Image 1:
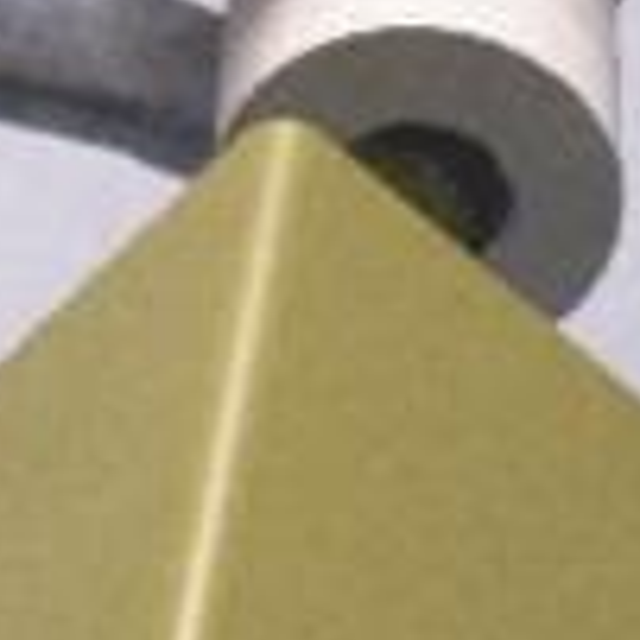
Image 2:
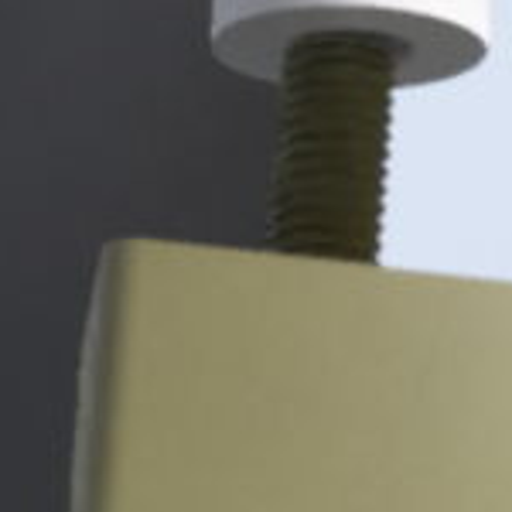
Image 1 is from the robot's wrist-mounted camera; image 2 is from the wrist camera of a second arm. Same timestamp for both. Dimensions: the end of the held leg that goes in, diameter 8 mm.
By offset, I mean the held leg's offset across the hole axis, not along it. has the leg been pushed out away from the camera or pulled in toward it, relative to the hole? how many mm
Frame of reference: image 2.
pulled in toward the camera, 1.3 mm
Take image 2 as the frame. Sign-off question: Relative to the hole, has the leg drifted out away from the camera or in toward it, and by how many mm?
In toward the camera, 1.3 mm
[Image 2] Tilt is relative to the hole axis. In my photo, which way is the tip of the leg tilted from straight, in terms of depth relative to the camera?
Away from the camera
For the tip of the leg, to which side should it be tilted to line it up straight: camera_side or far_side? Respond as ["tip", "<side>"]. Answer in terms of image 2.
["tip", "camera_side"]
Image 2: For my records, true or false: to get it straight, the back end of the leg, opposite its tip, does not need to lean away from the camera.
False
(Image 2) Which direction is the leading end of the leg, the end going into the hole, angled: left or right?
right
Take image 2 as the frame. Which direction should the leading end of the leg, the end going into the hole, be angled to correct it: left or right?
left
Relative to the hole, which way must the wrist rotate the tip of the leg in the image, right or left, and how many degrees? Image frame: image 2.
Left, 3 degrees
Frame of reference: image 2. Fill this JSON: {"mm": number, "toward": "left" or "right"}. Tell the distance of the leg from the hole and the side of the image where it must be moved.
{"mm": 0.7, "toward": "right"}
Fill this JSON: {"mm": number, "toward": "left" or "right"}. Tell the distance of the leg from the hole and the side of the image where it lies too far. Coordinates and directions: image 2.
{"mm": 0.7, "toward": "left"}
